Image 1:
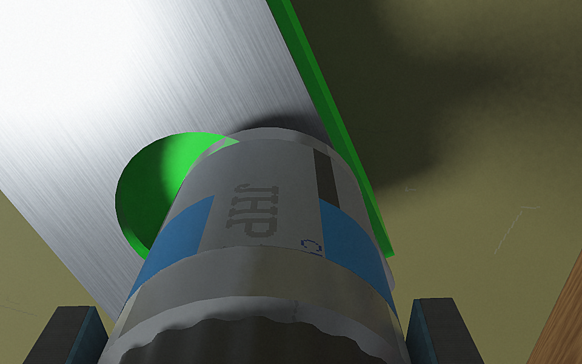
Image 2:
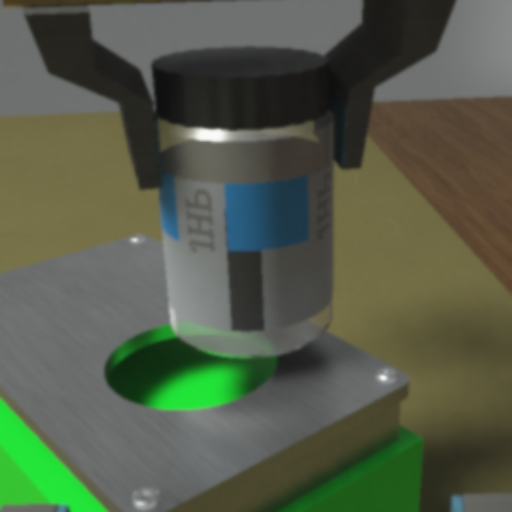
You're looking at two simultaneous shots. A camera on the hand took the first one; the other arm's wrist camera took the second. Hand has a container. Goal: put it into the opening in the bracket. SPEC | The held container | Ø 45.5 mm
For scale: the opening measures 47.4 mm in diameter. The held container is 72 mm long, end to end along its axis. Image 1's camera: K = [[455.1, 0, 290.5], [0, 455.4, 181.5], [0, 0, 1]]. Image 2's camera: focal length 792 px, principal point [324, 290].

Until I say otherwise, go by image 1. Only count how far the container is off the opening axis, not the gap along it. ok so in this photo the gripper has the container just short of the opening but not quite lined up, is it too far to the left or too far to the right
too far to the right
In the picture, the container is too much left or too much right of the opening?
Too much right
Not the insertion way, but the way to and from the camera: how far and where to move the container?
9 mm farther from the camera
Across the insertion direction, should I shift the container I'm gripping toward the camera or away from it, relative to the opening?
I should shift it away from the camera.
